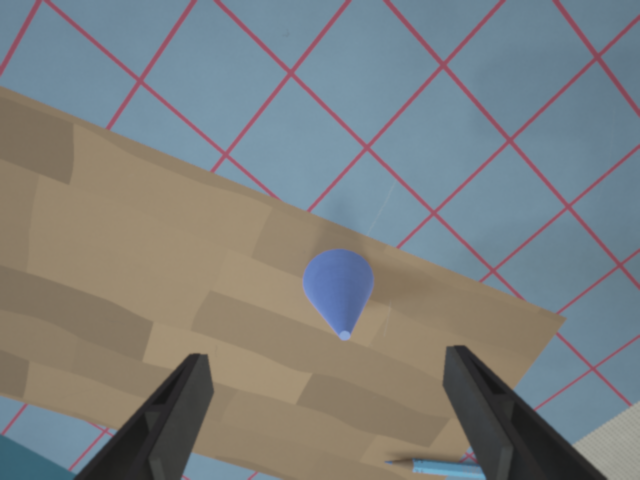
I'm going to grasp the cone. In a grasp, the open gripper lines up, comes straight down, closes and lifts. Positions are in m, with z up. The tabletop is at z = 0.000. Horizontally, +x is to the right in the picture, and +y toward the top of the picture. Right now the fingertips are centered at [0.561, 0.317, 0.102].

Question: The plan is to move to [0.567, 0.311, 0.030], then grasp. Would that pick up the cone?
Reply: No

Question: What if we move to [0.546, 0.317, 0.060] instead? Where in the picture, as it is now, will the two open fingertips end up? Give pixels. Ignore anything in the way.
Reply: [205, 305] and [375, 299]

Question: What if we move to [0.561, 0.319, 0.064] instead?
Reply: [237, 305] and [413, 299]
